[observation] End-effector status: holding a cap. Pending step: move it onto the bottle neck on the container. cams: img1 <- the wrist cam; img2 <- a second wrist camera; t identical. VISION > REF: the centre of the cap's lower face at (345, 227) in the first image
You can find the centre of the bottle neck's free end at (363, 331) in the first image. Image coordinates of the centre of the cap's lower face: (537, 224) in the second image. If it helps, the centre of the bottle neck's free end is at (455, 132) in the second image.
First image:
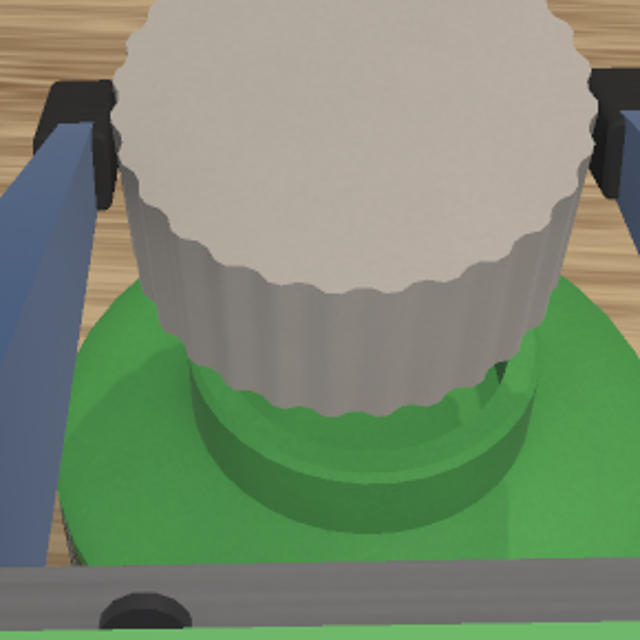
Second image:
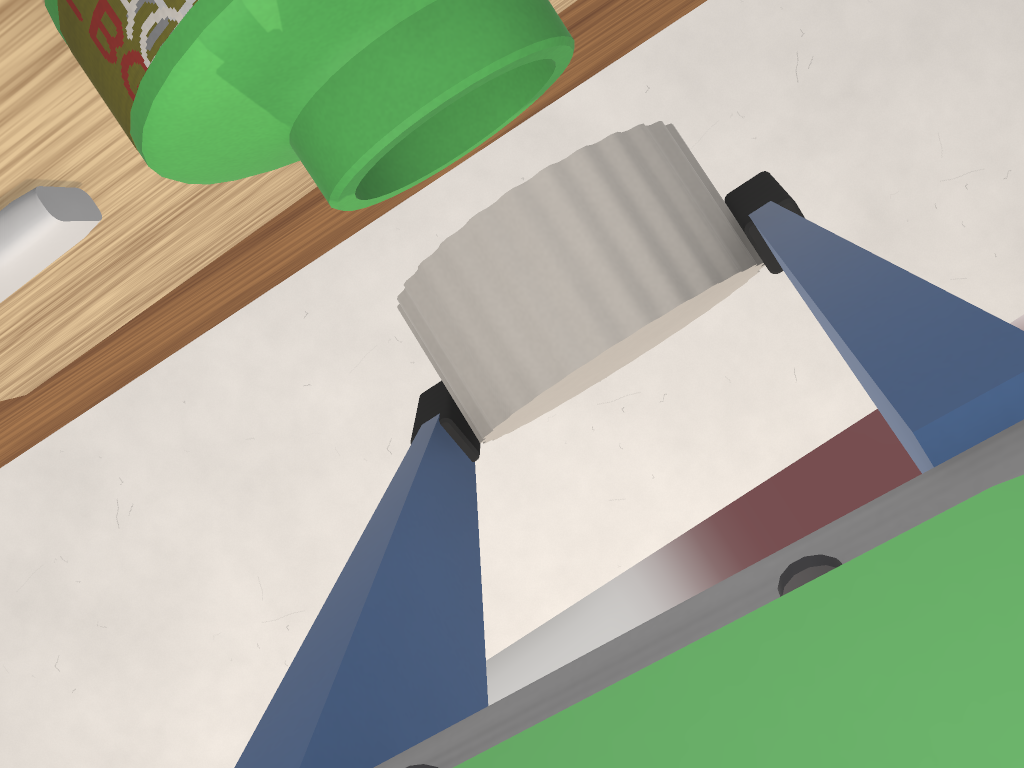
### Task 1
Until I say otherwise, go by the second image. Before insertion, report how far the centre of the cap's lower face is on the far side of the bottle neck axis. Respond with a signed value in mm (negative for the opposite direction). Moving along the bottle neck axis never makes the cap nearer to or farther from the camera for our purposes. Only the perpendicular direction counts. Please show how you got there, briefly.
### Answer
The second image: leading end at (537, 224), bottle neck at (455, 132)
The first image: leading end at (345, 227), bottle neck at (363, 331)
Let g be the gap along the axis, d the offset away from the second image's camera, and s the offset to the right in the second image
s ≈ 2.9 mm
In the second image it looks 19.1 mm out along the axis: 0.98 g + 0.19 d = 19.1
In the first image it looks 12.6 mm out along the axis: 0.65 g + 0.76 d + 0.04 s = 12.6
Solving: g = 19.5 mm, d = -0.3 mm
Answer: -0.3
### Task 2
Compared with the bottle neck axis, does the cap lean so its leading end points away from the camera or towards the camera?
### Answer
Away
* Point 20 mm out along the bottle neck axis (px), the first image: (369, 226)
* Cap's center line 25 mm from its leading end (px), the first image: (351, 93)
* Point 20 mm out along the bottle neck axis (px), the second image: (523, 236)
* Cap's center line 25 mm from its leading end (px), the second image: (620, 354)
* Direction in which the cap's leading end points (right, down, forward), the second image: [-0.53, -0.84, 0.10]
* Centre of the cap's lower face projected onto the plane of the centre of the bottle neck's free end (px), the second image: (470, 122)
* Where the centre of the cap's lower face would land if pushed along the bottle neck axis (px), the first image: (341, 330)
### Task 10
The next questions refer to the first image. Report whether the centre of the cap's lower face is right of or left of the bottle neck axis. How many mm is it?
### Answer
Left, 2.9 mm
